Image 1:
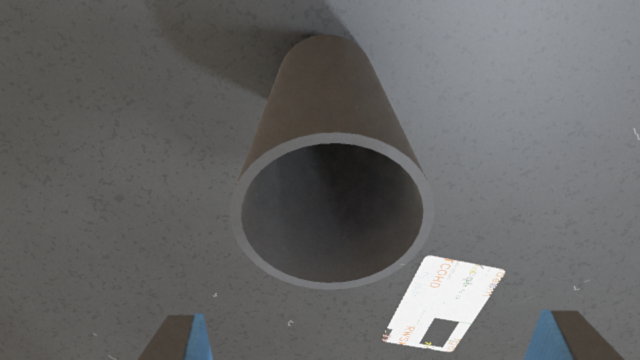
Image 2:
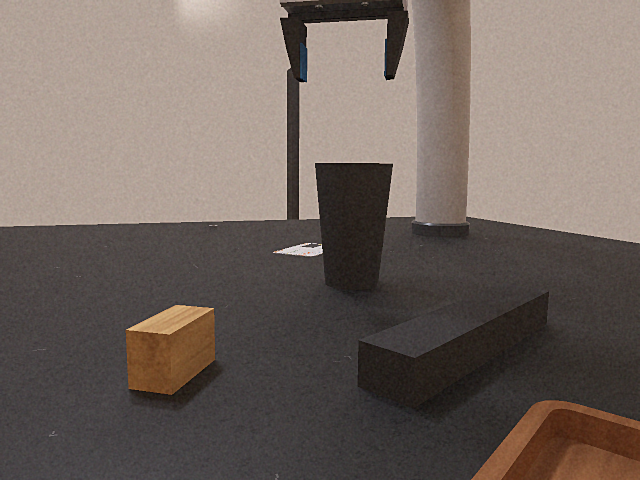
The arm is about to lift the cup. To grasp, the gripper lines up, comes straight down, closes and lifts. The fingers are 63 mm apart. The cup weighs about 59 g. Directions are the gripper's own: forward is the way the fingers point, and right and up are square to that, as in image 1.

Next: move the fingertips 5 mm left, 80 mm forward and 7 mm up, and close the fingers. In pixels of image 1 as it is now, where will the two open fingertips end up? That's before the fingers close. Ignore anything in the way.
[232, 112] and [434, 110]

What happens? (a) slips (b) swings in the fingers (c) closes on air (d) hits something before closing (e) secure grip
a

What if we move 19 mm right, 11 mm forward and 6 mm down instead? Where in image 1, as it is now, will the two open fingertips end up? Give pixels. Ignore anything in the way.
[308, 317] and [593, 313]

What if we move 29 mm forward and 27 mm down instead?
[239, 313] and [471, 310]

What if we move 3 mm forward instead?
[211, 330] and [525, 326]

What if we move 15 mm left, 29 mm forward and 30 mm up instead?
[140, 135] and [445, 132]
